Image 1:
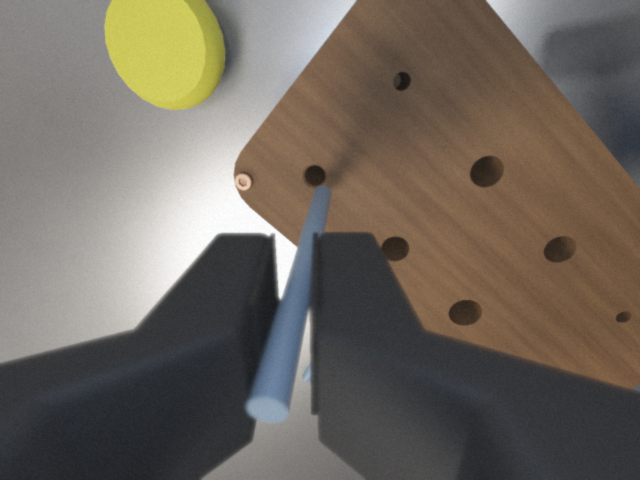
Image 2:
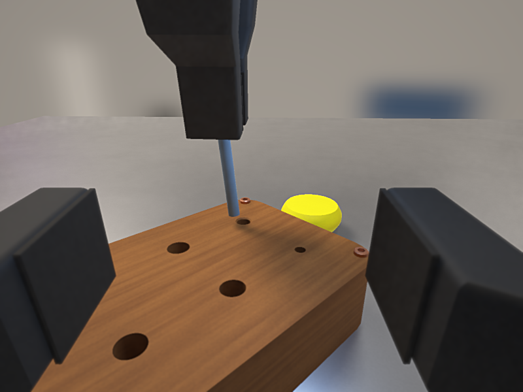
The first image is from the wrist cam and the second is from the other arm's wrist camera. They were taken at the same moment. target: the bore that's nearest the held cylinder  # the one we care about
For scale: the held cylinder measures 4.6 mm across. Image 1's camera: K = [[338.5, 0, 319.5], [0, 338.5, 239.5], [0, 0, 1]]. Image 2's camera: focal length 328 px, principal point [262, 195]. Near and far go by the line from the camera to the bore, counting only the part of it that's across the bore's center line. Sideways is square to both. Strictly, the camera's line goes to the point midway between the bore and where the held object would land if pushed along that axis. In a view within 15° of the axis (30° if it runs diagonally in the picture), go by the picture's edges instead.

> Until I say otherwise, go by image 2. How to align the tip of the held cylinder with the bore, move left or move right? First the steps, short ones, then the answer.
Tip at [234, 214], bore at [243, 220]
Gap along the axis ≈ 4.2 mm
Pushed straight in, it lands at [234, 223]
Its miss has a component of 9.2 px left
Scale that way ≈ 2.43 px/mm
Offset = 9.2 / 2.43 = 3.8 mm
Answer: Right
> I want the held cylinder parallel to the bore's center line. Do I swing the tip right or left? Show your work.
Tip at [234, 214]
20 mm back along its center line: [227, 167]
If it were straight, that would be at [232, 167]
The difference has a component of 5.0 px left
At about 2.63 px/mm, that's 5.0 / 2.63 = 1.9 mm
Its back end leans asin(1.9 / 20) = 5° that way, so its tip points right
Answer: Left
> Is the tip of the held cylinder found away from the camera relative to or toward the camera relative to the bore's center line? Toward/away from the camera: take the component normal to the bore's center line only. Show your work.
Image 2: tip at [234, 214], bore at [243, 220]
Image 1: tip at [322, 193], bore at [314, 176]
Let g be the gap along the axis, d the offset away from image 2's camera, and s the offset to the right in image 2
s ≈ -3.8 mm
In image 2 it looks 2.8 mm out along the axis: 0.89 g + 0.45 d + 0.01 s = 2.8
In image 1 it looks 3.9 mm across the axis (right is positive): -0.81 d - 0.58 s = 3.9
Solving: g = 4.2 mm, d = -2.1 mm
Answer: Toward
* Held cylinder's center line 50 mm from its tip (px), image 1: [284, 342]
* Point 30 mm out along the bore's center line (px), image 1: [293, 217]
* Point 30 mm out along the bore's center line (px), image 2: [242, 150]
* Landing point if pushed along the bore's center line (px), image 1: [324, 189]
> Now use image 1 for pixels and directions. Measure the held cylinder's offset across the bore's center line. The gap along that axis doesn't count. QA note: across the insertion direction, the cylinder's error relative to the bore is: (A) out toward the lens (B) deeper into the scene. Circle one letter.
B
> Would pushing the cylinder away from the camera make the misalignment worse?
Yes
